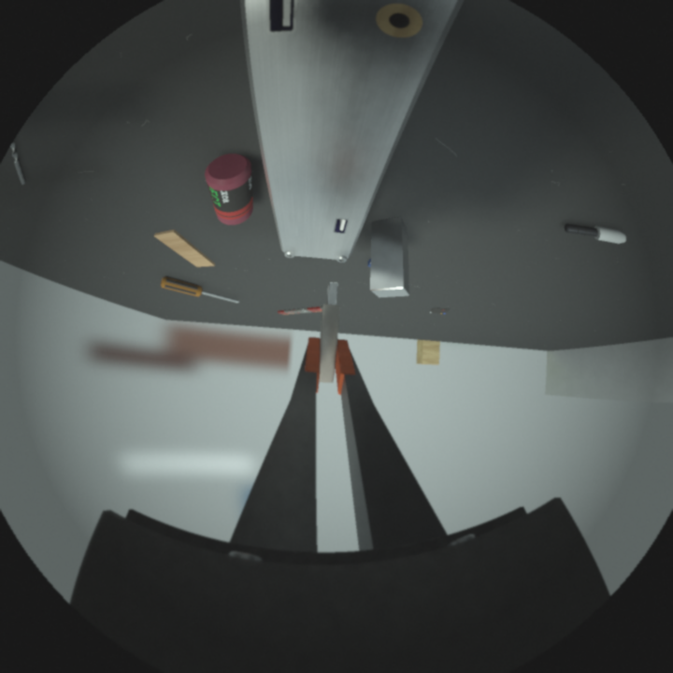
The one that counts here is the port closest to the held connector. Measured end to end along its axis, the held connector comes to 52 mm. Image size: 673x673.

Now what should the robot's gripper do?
Swing the held connector's rear end 6 degrees closer to the camera, pivoting on its tip. Move the held connector 2 mm right and 24 mm closer to the camera. Then slide it straight in.
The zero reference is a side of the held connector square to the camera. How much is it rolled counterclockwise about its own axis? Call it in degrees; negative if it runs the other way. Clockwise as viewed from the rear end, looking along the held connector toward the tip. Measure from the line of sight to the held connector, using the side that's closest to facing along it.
-4
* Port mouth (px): (340, 226)
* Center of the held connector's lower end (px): (332, 284)
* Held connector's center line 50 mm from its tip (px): (325, 375)
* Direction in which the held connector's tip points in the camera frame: [0.08, -1.00, 0.00]
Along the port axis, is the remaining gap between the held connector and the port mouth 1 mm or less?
No
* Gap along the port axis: 23 mm
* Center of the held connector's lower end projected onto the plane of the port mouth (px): (335, 248)
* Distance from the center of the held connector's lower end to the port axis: 24 mm
